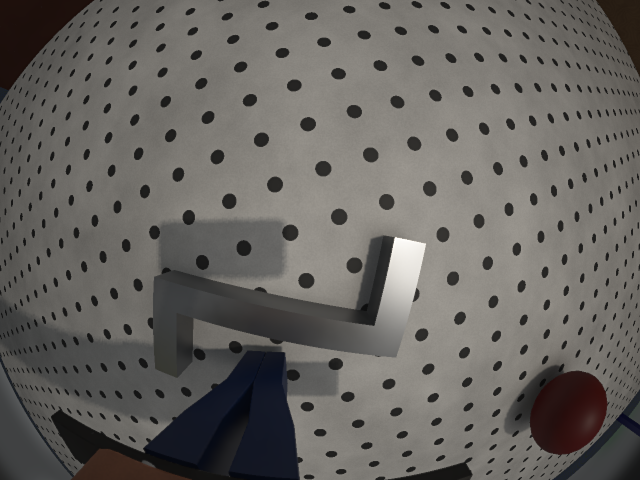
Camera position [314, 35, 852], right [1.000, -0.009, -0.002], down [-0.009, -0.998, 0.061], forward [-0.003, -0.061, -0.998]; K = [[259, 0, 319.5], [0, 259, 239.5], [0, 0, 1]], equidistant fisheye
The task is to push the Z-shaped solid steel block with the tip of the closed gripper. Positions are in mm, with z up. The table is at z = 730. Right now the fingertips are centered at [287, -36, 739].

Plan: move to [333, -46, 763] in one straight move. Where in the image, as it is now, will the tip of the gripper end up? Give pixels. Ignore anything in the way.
[365, 414]

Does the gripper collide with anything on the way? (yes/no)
no
